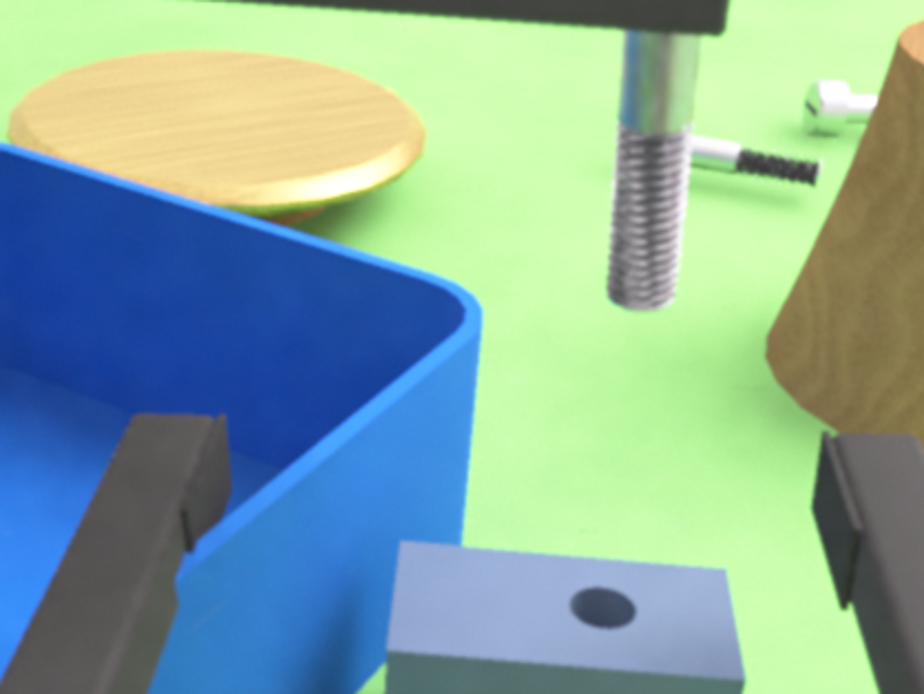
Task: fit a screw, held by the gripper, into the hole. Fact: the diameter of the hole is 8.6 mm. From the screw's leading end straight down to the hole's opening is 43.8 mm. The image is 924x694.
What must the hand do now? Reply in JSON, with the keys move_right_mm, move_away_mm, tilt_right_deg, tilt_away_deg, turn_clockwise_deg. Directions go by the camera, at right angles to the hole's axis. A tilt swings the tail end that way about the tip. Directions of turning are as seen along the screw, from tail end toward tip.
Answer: {"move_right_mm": 1.5, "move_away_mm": -0.2, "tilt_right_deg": 4, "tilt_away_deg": 6, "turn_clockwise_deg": 0}
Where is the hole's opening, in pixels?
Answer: [602, 607]
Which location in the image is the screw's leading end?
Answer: [640, 295]
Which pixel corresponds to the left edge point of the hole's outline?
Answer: [569, 602]
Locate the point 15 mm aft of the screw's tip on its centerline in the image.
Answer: [650, 171]
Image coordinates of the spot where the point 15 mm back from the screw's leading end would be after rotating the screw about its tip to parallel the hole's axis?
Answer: [660, 166]
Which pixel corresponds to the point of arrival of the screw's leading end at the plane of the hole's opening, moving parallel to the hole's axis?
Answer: [591, 605]
